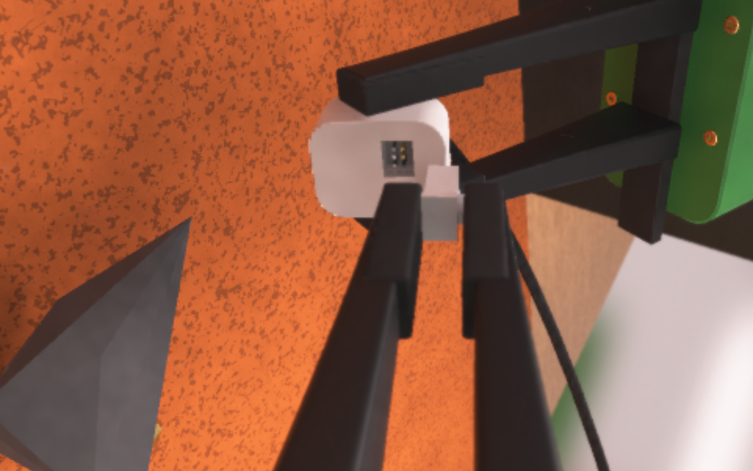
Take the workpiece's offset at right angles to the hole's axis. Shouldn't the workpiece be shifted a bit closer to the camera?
Yes
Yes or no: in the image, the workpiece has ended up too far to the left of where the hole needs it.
No
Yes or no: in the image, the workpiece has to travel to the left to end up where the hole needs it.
Yes
